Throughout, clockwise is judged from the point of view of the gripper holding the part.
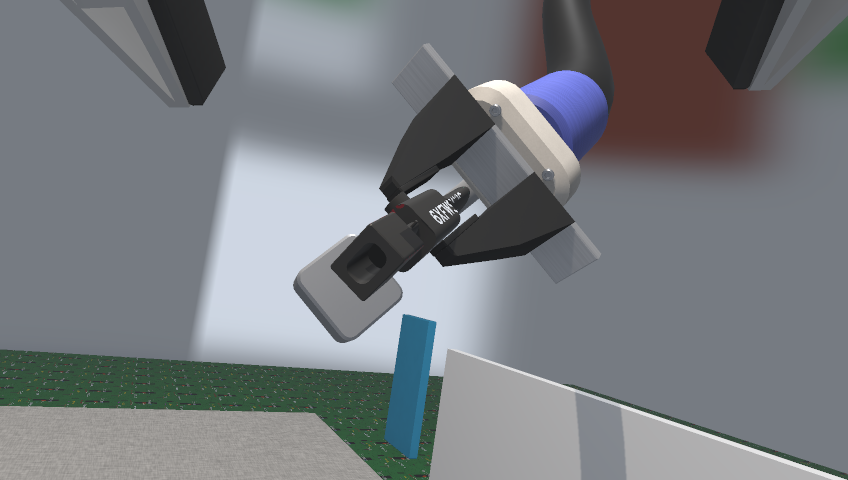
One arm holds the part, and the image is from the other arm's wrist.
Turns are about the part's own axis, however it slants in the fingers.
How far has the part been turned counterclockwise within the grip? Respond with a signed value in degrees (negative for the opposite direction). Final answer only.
-5
